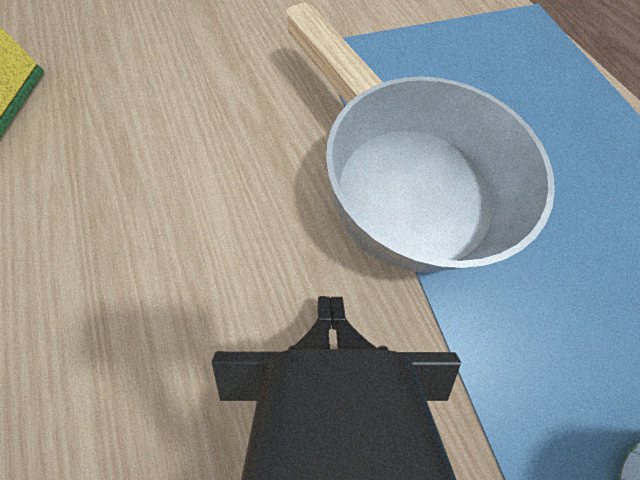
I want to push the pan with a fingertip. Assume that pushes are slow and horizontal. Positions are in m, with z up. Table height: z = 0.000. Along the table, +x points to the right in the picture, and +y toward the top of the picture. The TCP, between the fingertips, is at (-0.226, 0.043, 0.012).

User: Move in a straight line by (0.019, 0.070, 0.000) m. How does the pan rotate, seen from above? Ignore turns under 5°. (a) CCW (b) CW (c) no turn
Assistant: b
